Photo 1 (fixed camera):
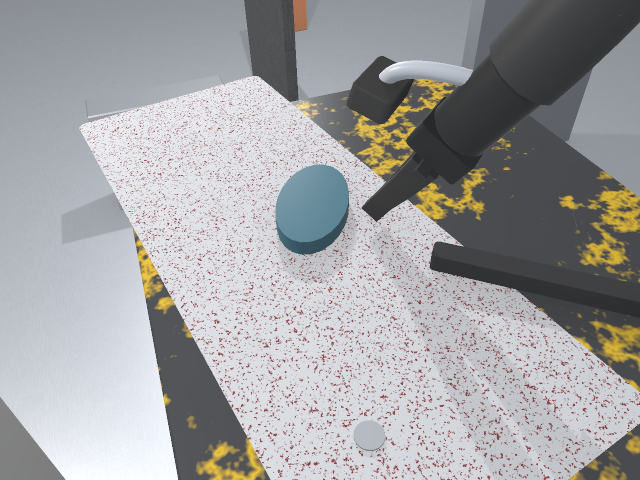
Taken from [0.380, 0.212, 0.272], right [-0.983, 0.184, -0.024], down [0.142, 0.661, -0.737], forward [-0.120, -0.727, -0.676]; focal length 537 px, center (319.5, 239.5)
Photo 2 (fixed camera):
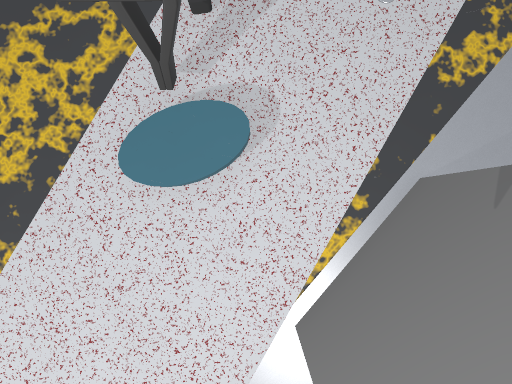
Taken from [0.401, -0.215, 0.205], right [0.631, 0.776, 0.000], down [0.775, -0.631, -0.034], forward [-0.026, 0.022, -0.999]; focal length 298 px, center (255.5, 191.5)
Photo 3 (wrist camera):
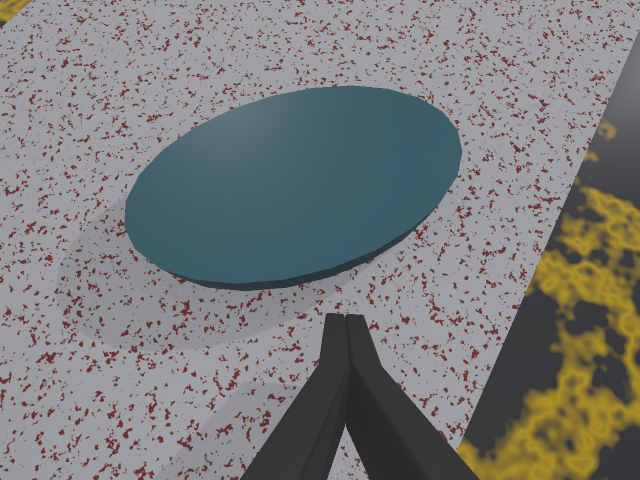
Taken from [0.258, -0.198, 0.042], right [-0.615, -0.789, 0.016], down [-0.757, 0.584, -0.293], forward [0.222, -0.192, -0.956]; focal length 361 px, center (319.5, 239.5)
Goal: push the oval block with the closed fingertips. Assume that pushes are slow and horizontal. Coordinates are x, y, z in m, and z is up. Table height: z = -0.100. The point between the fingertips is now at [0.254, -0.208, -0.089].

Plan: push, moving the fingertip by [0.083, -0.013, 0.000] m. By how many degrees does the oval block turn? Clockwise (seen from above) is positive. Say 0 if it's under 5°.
43

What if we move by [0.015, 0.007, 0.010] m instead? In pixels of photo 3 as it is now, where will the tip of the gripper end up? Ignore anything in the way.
[299, 318]
